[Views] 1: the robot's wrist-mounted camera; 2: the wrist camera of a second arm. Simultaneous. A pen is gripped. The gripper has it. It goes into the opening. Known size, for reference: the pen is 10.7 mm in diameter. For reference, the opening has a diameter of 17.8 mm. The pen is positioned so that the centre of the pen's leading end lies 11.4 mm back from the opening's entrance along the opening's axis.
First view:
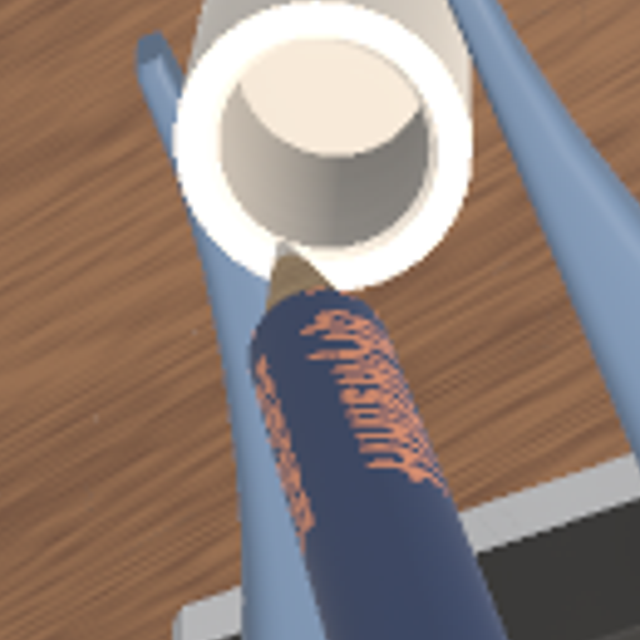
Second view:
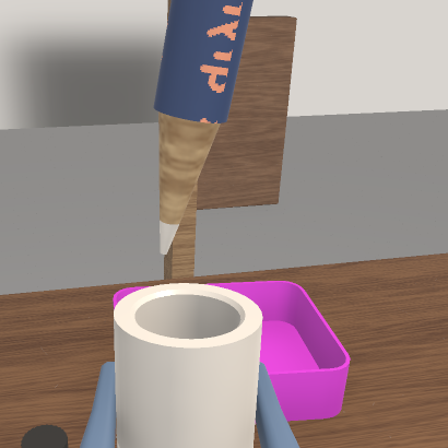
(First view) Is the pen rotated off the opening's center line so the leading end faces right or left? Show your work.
Leading end at (282, 247)
50 mm back along its center line: (377, 527)
If it were straight, that would be at (245, 536)
The difference has a component of 130.3 px right
At about 15.13 px/mm, that's 130.3 / 15.13 = 8.6 mm
Its rear end leans asin(8.6 / 50) = 10° that way, so its leading end points left
Answer: left
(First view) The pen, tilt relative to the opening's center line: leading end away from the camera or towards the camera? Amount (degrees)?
away, 2°
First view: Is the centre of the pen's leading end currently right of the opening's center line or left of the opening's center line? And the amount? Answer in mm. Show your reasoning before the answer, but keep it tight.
Leading end at (282, 247), opening at (323, 150)
Gap along the axis ≈ 11.4 mm
Pushed straight in, it lands at (289, 195)
Its miss has a component of 28.9 px left
Scale that way ≈ 11.95 px/mm
Offset = 28.9 / 11.95 = 2.4 mm
Answer: left, 2.4 mm
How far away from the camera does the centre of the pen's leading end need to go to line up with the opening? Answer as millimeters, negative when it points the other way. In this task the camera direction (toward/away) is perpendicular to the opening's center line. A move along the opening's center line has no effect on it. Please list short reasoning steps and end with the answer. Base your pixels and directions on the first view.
The first view: leading end at (282, 247), opening at (323, 150)
The second view: leading end at (163, 253), opening at (187, 311)
Let g be the gap along the axis, d the offset away from the first view's camera, and s the offset to the right in the first view
s ≈ -2.4 mm
In the first view it looks 7.9 mm out along the axis: 0.34 g + 0.94 d + 0.01 s = 7.9
In the second view it looks 9.1 mm out along the axis: 0.9 g - 0.39 d - 0.18 s = 9.1
Solving: g = 11.5 mm, d = 4.3 mm
Answer: -4.3
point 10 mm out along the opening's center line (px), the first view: (319, 194)
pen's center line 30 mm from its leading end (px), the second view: (201, 55)
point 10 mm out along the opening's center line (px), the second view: (188, 256)
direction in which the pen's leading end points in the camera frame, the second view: [-0.17, 0.90, 0.40]
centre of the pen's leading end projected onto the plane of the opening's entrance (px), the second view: (163, 318)
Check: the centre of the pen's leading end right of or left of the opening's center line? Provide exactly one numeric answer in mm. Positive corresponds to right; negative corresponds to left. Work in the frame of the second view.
-4.0
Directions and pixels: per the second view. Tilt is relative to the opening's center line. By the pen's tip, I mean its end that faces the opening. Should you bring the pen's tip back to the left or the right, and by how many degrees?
The right, 10°
